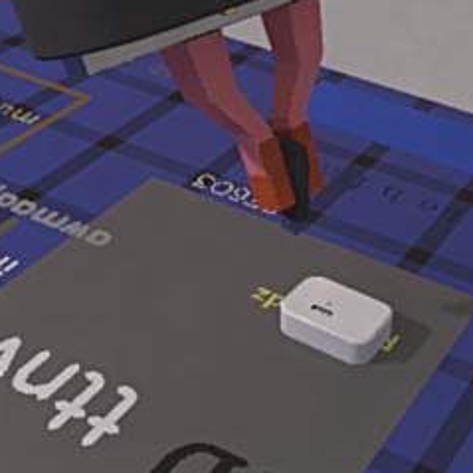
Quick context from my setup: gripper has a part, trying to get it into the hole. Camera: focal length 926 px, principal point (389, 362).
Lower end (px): (290, 229)
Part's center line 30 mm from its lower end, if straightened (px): (290, 153)
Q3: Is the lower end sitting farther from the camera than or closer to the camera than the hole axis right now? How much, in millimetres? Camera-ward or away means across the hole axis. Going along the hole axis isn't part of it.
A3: Farther, 8 mm
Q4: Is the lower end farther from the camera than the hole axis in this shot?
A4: Yes
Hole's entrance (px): (322, 310)
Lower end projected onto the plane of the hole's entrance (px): (289, 296)
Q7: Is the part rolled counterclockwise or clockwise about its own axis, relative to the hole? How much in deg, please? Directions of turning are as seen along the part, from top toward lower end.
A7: Hard to tell from this view: somewhere between 23° clockwise and 8° counterclockwise. I'd look again from closer, or from another side.
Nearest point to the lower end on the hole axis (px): (324, 244)
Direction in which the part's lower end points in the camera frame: [-0.08, 0.72, 0.69]
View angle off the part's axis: 54°
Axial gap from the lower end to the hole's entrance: 29 mm
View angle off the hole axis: 50°
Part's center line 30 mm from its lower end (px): (290, 153)
